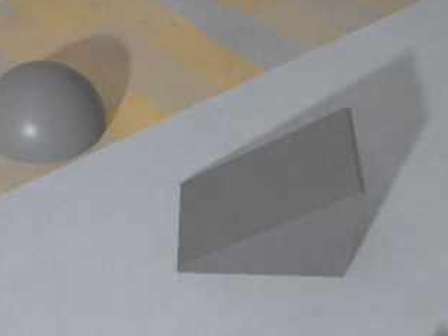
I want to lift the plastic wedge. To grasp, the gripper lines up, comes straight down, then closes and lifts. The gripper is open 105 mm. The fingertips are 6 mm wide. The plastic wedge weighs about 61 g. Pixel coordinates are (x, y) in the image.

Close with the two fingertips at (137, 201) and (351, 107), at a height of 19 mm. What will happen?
It slips out as the fingers close.
